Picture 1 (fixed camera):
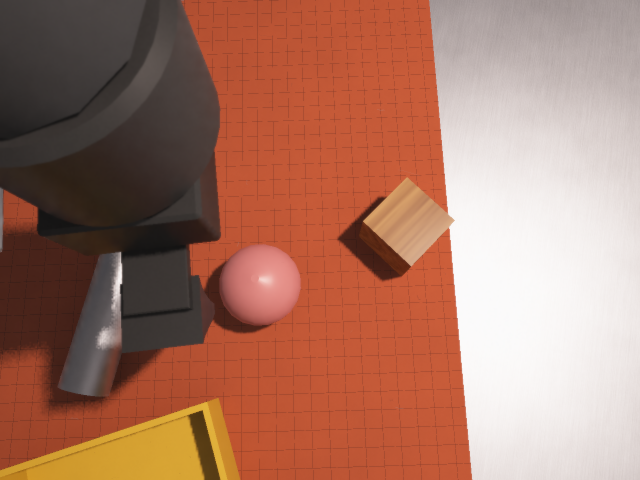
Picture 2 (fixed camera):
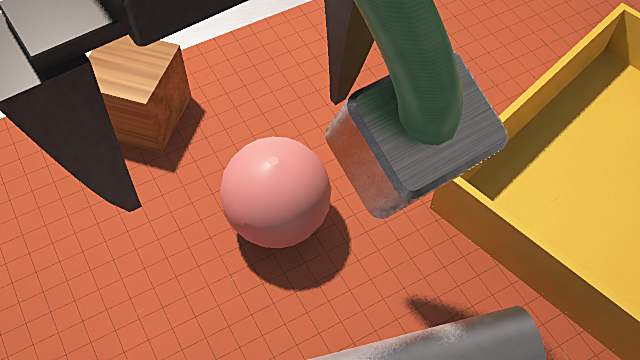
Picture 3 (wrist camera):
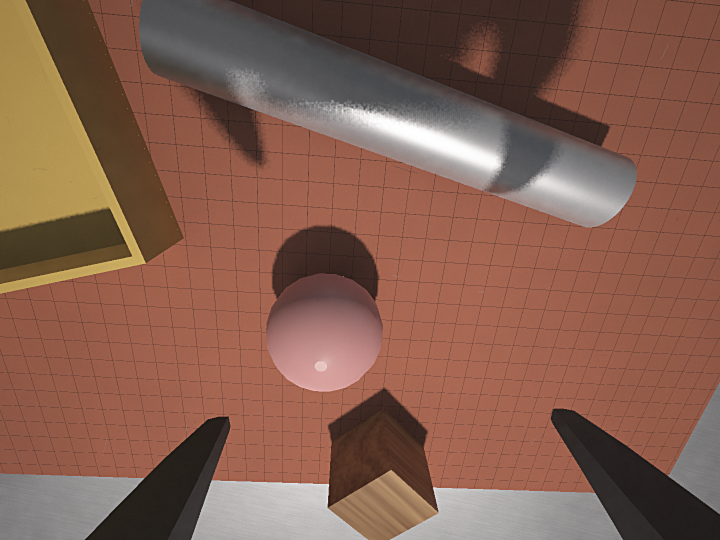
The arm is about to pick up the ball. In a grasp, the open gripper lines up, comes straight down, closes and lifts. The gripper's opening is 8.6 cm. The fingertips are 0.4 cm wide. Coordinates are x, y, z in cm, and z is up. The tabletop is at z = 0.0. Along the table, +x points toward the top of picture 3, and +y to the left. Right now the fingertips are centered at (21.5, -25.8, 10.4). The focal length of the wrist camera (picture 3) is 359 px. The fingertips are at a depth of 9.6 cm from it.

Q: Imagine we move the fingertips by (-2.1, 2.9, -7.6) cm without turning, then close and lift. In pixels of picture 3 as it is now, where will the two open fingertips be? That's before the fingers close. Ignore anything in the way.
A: (223, 336) and (402, 333)

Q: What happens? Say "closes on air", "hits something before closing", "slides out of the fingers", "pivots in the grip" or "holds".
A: holds

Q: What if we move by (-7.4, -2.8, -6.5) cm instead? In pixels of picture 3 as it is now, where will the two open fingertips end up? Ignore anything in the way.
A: (345, 436) and (512, 432)

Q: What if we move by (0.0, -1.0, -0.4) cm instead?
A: (271, 410) and (580, 403)
